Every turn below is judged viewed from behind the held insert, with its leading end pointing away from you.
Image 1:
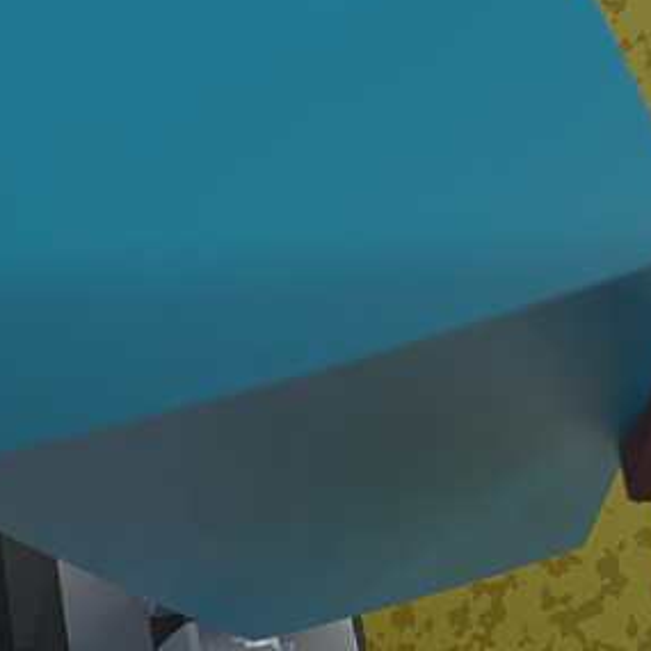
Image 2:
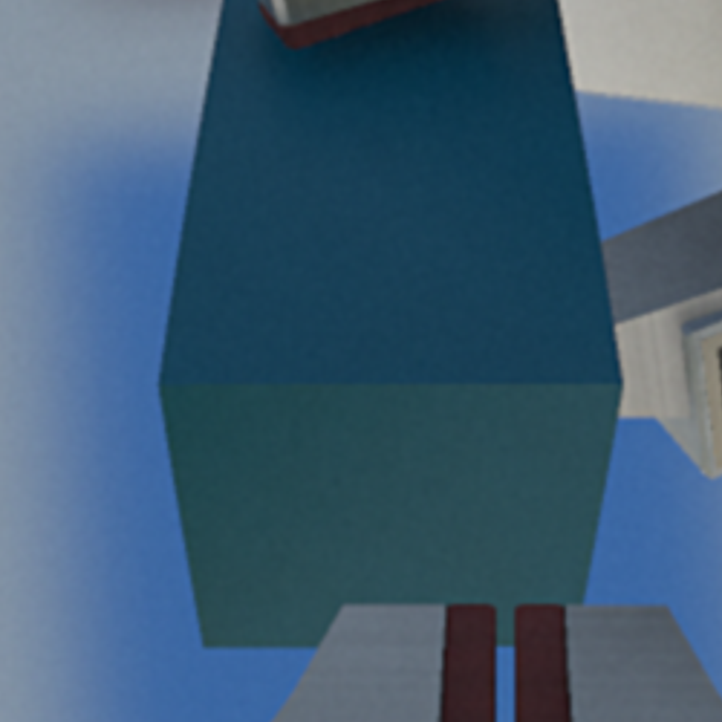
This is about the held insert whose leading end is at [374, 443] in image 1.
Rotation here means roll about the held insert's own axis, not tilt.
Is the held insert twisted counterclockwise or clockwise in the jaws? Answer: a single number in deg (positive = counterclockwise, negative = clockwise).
14
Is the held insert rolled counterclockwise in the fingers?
yes
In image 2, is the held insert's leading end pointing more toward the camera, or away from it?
toward
